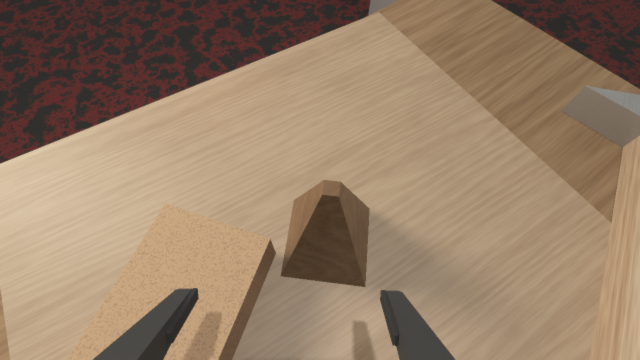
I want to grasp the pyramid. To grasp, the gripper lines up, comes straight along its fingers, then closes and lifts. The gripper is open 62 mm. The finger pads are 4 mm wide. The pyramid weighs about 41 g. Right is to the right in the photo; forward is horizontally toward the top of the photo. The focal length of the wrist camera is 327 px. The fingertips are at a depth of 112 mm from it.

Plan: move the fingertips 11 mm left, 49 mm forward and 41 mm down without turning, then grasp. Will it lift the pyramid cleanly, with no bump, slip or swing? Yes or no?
No

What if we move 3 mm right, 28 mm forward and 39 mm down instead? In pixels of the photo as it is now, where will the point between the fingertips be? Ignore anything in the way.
(304, 247)

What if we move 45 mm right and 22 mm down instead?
(404, 303)

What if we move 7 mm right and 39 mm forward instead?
(311, 190)

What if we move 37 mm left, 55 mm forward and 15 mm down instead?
(216, 176)
